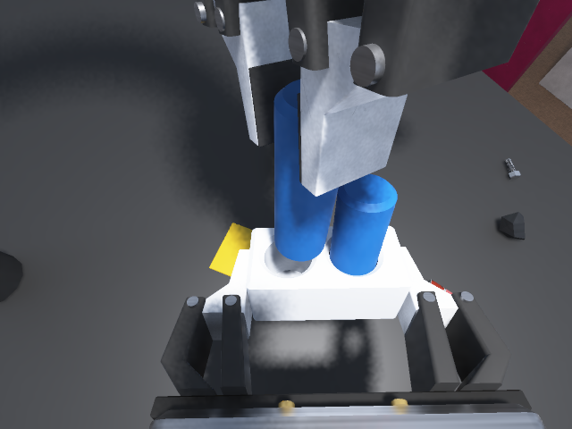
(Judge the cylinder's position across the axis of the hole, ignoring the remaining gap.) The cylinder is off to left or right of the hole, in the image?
Right
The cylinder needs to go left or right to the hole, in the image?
Left
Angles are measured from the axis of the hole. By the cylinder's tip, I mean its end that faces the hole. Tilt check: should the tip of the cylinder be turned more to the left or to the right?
right
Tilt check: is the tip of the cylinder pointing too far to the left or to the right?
left
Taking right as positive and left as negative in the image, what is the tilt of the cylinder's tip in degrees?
-3°
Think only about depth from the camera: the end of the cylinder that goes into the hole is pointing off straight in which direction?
Away from the camera
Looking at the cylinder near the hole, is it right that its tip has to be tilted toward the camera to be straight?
Yes
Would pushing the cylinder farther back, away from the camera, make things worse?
No
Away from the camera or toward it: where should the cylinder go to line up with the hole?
Away from it
